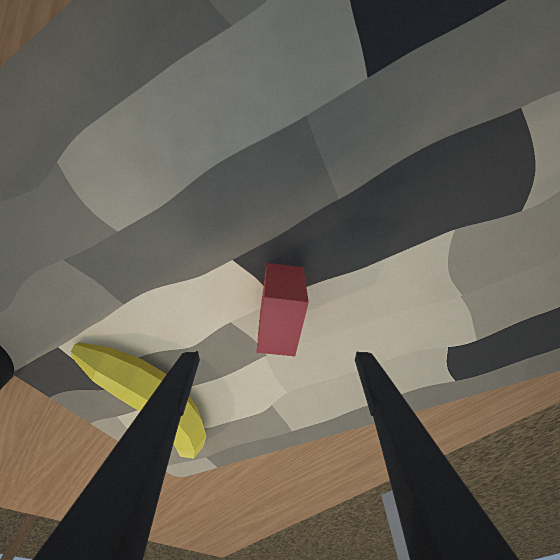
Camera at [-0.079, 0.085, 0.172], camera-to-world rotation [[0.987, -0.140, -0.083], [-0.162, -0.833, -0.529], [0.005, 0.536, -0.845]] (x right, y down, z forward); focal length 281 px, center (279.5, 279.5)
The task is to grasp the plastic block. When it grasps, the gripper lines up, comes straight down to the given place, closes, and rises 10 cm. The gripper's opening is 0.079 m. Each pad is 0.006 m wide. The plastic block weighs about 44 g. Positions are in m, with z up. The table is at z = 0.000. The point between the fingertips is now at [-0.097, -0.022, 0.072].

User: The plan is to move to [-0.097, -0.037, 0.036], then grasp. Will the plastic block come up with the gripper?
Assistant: Yes.

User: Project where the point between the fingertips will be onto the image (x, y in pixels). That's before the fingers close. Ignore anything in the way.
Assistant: [282, 328]

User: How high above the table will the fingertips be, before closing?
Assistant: 0.036 m
